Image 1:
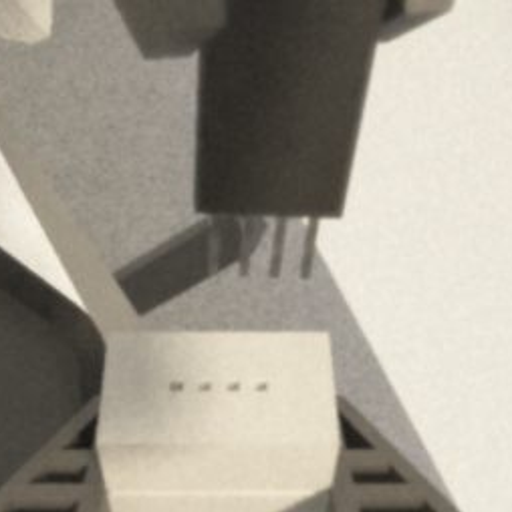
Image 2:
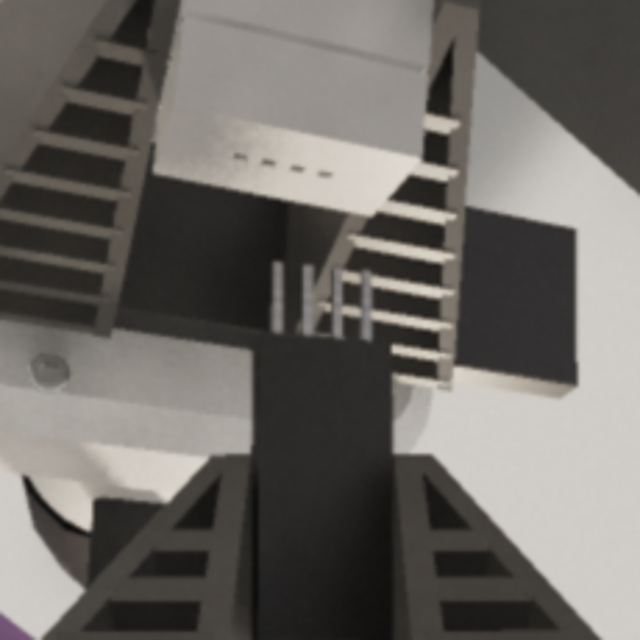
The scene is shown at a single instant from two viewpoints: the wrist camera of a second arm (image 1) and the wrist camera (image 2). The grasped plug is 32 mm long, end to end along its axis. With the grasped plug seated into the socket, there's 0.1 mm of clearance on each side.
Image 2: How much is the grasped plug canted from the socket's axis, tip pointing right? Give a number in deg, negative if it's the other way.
-5
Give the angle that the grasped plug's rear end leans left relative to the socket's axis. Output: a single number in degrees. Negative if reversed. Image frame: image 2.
-5
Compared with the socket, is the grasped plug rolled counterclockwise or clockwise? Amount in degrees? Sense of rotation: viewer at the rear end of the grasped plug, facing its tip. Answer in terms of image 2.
Counterclockwise, 2°
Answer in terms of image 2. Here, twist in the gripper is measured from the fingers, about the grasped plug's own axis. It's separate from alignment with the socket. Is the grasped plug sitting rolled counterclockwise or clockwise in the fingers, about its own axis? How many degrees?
Clockwise, 15°
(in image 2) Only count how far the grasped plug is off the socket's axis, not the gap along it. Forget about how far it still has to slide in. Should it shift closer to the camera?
No
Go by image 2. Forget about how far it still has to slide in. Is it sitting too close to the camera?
Yes
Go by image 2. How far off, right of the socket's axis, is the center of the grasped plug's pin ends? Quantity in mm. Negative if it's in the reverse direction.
4.1
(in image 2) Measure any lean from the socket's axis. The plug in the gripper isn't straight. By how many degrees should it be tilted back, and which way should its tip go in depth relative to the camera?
4°, tip toward the camera
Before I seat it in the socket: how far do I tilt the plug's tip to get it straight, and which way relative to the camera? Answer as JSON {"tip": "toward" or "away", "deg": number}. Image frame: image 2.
{"tip": "toward", "deg": 4}
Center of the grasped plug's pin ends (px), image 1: (258, 274)
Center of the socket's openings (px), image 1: (218, 384)
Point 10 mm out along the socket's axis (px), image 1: (217, 302)
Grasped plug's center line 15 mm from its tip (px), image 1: (279, 93)
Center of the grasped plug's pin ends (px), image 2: (322, 268)
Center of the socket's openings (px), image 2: (282, 166)
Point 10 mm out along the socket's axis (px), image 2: (272, 277)
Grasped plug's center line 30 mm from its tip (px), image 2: (322, 624)
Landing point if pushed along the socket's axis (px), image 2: (331, 157)
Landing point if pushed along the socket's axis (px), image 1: (255, 356)
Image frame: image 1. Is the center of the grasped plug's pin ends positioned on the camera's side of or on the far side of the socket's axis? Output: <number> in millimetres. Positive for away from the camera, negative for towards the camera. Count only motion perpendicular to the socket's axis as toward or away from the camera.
3.6
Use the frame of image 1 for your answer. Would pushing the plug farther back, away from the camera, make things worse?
Yes
